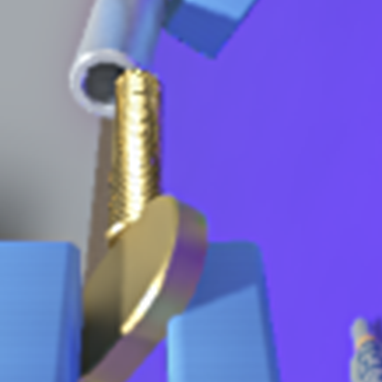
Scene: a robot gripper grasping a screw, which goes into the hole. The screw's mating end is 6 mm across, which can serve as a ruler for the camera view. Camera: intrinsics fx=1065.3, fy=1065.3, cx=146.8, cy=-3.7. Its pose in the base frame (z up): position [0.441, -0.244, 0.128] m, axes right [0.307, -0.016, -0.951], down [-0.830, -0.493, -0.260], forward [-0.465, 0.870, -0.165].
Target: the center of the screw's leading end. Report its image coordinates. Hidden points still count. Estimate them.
(139, 87)
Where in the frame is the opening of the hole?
(108, 85)
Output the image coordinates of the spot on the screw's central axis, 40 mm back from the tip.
(133, 321)
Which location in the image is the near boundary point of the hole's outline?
(114, 64)
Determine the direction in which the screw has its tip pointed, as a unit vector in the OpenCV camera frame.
[0.01, -0.46, 0.89]
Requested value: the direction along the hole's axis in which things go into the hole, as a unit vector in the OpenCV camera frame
[0.12, -0.45, 0.88]
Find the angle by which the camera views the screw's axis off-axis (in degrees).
33 deg
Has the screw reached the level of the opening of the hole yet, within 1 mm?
Yes
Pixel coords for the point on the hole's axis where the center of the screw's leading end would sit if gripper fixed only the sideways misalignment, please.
(108, 87)
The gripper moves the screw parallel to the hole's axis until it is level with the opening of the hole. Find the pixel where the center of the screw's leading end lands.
(139, 85)
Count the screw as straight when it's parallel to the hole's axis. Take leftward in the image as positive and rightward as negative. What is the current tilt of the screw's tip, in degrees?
6°
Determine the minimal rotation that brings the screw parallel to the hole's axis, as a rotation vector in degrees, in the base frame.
[-6, 0, -1]
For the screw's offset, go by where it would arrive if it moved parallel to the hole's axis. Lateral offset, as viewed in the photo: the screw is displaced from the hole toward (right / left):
Right
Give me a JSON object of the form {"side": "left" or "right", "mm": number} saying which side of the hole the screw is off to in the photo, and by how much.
{"side": "right", "mm": 3.8}
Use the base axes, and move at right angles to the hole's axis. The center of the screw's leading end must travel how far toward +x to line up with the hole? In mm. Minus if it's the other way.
-1.5
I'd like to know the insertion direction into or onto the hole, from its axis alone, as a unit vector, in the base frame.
[0.00, 0.99, -0.14]
